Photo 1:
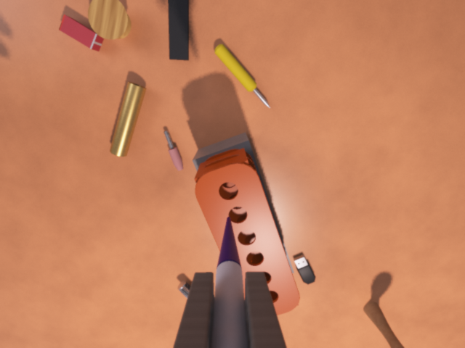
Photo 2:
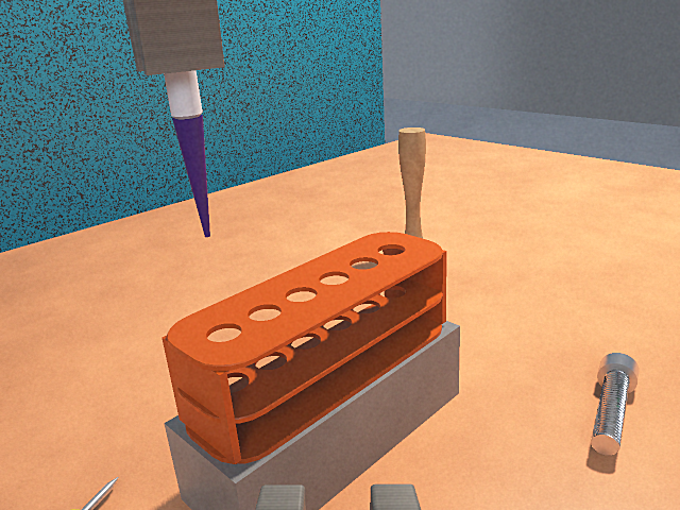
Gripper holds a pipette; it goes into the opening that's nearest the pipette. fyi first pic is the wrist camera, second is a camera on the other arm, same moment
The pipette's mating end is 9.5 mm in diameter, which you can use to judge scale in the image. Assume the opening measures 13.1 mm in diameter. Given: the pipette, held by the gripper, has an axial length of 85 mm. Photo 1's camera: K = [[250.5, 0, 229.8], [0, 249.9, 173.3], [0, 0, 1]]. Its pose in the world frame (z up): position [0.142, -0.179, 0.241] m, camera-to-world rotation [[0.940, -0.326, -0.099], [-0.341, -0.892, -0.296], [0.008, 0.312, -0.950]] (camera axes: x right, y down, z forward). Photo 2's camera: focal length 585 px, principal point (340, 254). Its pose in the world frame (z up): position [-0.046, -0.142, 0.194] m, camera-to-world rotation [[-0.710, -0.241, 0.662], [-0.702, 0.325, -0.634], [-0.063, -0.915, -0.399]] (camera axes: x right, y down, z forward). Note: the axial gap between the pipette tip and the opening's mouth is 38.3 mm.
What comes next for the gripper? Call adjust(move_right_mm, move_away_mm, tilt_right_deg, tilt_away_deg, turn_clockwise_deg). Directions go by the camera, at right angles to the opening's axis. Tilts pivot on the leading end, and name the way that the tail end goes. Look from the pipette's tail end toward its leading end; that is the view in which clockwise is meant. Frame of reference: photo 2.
adjust(0.2, 0.0, 0, 0, 0)
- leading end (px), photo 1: (228, 218)
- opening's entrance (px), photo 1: (228, 191)
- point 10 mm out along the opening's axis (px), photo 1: (228, 197)
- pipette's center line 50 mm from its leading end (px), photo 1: (229, 289)
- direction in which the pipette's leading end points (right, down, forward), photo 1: [-0.01, -0.31, 0.95]
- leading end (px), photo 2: (207, 236)
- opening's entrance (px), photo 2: (223, 332)
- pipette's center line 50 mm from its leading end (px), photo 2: (182, 86)
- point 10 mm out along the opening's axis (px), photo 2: (220, 308)
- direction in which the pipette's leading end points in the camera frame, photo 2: [0.07, 0.91, 0.40]
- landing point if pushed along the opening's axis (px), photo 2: (223, 332)
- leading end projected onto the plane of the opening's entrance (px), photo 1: (228, 190)
